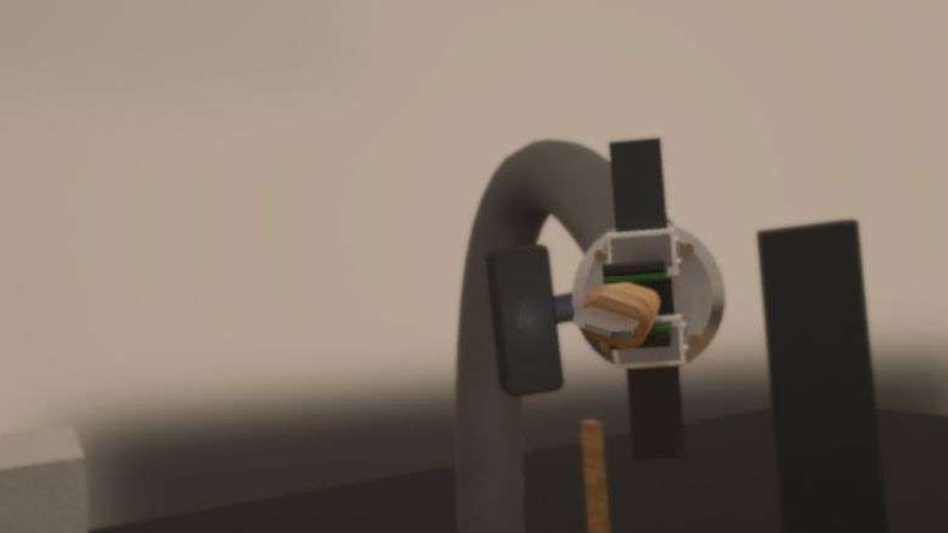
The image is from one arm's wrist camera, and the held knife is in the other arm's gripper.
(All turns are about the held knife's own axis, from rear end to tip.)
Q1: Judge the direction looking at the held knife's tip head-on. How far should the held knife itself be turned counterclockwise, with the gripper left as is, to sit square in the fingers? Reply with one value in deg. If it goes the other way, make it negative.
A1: 21.9
